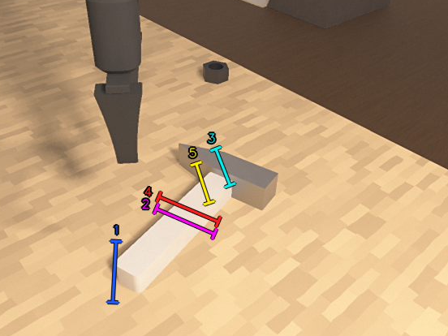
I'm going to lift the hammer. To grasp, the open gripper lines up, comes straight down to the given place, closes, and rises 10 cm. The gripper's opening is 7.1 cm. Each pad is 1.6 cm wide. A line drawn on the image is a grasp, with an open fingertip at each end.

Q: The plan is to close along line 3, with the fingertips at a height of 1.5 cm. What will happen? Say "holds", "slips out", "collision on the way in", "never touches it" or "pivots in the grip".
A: collision on the way in
